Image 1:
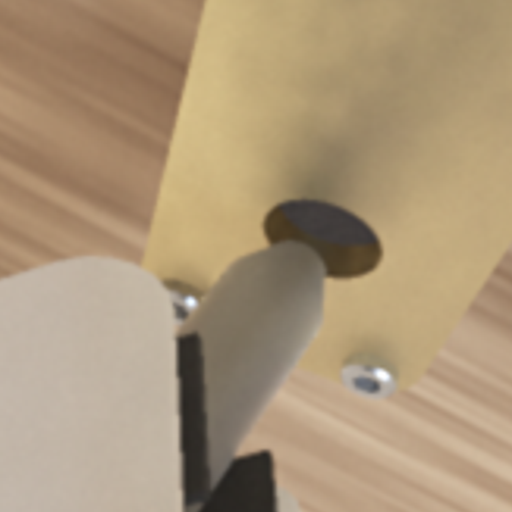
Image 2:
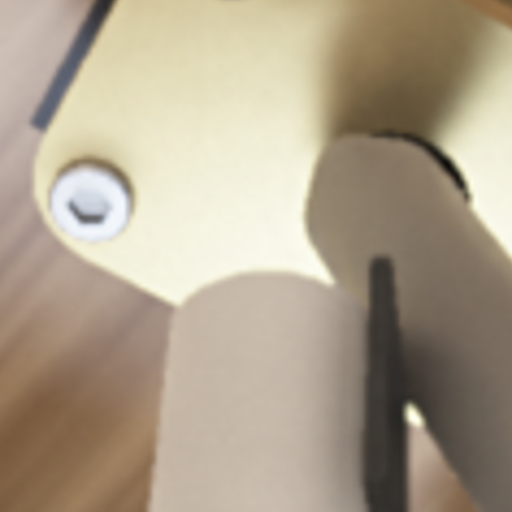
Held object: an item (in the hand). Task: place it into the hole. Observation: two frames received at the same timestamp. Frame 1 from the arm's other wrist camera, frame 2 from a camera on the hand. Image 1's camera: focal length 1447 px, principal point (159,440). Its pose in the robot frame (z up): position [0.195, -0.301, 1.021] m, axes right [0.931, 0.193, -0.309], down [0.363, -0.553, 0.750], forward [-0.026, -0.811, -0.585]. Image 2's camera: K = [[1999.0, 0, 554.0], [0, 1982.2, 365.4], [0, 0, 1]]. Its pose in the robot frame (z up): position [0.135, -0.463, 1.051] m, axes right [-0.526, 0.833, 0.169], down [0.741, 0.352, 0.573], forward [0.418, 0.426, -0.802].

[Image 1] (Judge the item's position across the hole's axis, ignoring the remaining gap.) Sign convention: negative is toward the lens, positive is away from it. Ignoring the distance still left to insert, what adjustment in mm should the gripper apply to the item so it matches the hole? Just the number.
-4

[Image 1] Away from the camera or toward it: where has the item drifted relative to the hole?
Away from it

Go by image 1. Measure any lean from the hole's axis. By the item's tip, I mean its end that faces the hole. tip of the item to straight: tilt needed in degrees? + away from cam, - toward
-18°

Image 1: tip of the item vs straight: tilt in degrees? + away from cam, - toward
+18°

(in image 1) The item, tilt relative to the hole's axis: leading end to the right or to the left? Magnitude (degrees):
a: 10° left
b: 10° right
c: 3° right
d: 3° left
b

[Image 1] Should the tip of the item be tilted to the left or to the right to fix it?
The tip should be tilted to the left.
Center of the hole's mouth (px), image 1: (322,240)
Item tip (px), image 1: (296,267)
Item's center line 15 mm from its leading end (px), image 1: (240,343)
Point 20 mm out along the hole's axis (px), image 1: (263,395)
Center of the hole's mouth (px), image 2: (391,206)
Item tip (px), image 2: (350,173)
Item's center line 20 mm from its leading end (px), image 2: (430,283)
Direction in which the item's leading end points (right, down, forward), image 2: [-0.36, -0.48, 0.80]
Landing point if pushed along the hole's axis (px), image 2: (351,166)
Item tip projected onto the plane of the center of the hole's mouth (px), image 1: (299,257)

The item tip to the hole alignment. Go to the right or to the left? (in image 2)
Right
